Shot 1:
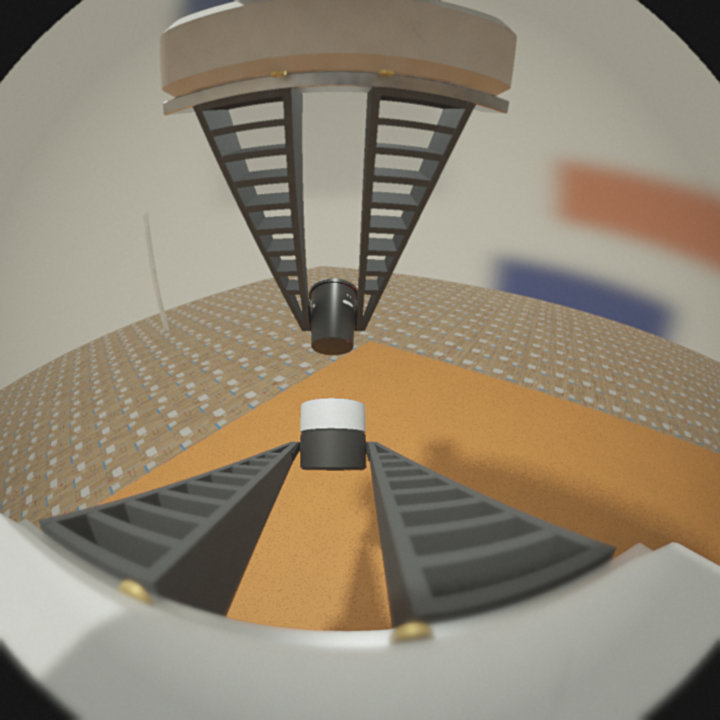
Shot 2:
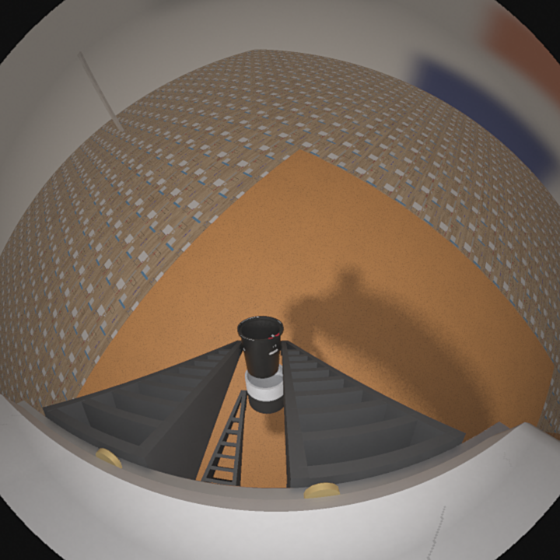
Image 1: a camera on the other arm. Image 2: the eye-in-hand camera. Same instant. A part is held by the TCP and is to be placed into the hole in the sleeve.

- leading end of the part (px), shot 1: [332, 347]
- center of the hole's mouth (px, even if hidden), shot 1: [333, 406]
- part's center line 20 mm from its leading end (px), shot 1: [333, 314]
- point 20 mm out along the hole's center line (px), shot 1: [333, 373]
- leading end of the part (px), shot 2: [262, 367]
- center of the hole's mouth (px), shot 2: [265, 374]
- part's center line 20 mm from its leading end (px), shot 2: [261, 344]
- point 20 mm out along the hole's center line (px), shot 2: [264, 356]
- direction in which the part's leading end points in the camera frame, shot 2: [0.01, 0.94, 0.34]
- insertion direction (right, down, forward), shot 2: [0.01, 0.94, 0.33]
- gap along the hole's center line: 26.7 mm
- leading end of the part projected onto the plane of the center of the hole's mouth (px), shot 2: [264, 392]
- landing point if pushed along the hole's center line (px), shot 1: [331, 397]
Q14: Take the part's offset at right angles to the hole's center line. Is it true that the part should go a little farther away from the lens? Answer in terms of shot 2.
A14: Yes
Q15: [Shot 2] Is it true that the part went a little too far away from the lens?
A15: No
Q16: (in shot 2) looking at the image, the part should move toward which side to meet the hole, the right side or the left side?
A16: the right side
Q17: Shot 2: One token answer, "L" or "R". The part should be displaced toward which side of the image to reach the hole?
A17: R
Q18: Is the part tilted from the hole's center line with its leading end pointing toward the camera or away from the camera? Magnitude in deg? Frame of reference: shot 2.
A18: 0°
